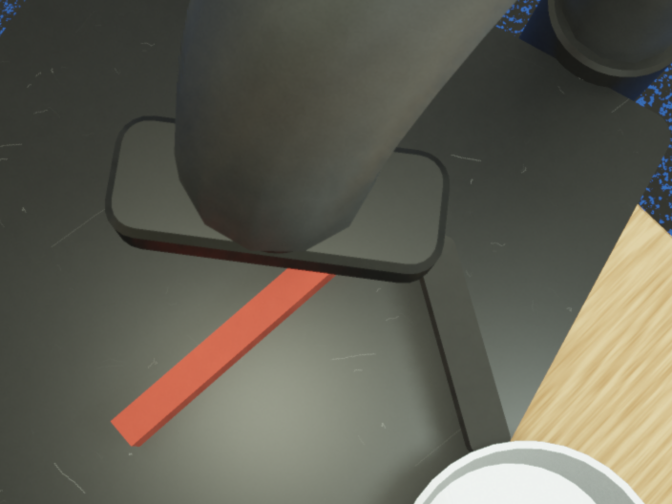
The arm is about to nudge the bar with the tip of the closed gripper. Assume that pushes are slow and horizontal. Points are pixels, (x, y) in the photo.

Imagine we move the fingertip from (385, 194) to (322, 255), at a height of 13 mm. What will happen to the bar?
It slides along with almost no turn.
